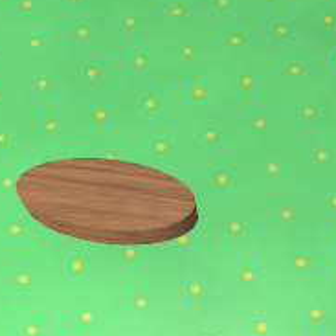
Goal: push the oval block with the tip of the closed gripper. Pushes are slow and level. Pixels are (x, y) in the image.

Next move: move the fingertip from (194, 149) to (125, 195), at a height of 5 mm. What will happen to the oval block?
It slides, and turns clockwise by about 15° (seen from above).
